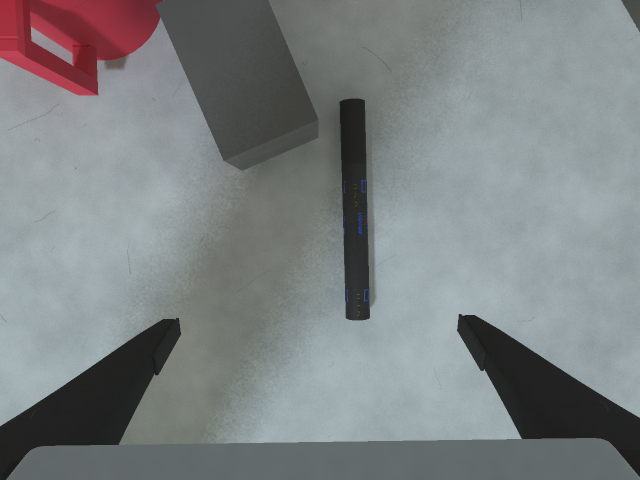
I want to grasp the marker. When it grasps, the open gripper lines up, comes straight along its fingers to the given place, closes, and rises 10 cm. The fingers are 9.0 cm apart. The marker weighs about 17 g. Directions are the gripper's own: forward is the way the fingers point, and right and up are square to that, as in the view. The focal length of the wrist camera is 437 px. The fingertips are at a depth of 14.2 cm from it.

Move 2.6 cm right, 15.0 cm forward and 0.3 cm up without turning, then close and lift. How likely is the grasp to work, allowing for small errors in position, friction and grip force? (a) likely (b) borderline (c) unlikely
a

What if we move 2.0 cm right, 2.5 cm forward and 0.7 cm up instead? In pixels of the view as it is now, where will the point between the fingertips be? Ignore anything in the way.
(371, 274)
